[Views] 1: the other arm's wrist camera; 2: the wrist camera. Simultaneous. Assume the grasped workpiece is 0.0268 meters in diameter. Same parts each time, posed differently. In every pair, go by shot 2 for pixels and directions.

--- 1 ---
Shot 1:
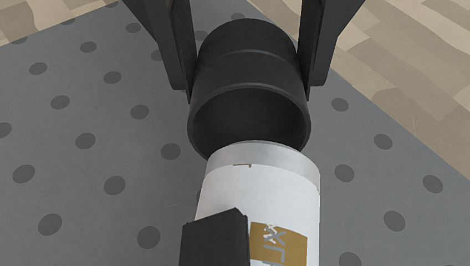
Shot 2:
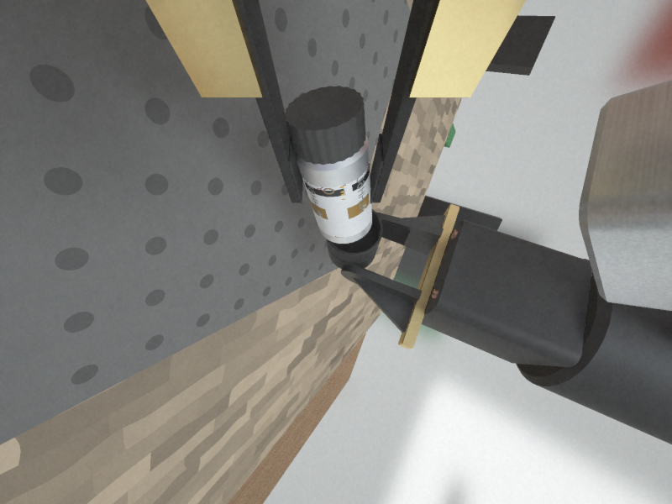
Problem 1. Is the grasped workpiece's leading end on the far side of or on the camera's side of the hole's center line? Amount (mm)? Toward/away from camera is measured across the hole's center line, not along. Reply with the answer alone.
2.0 mm to the camera's side

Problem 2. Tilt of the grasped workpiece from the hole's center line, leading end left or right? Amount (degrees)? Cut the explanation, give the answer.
8 degrees right

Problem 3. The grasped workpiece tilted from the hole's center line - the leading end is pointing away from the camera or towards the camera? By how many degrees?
12 degrees towards

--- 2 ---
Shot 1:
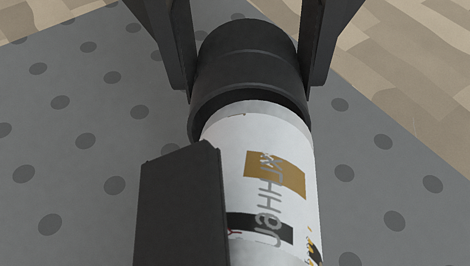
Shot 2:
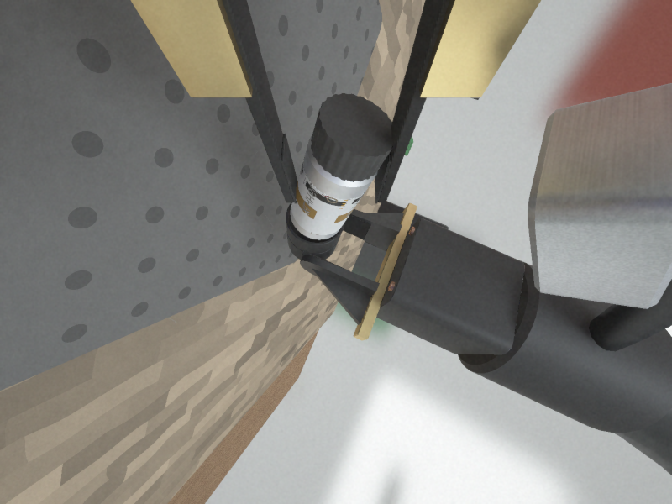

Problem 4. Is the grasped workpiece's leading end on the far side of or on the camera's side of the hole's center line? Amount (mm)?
1.9 mm to the camera's side

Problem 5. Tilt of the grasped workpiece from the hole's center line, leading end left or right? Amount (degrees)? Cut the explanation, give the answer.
8 degrees left

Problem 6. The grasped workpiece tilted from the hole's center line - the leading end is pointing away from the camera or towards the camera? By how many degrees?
4 degrees towards

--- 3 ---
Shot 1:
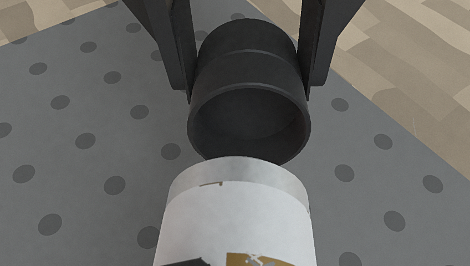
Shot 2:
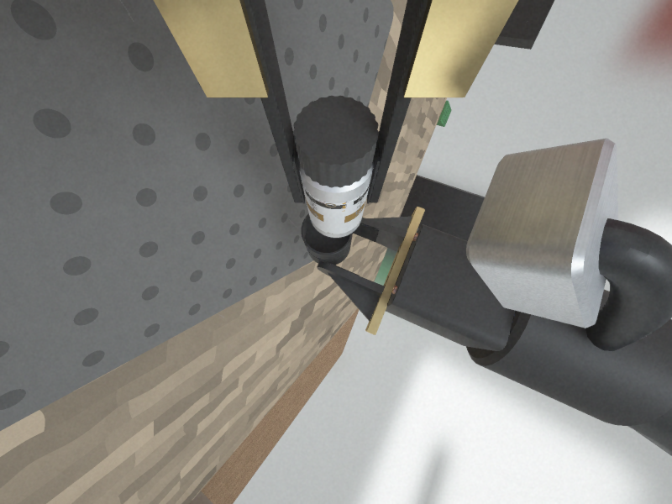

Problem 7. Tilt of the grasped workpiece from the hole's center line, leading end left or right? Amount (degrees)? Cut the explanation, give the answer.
1 degree left

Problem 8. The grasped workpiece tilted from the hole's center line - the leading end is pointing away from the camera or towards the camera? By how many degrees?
2 degrees towards
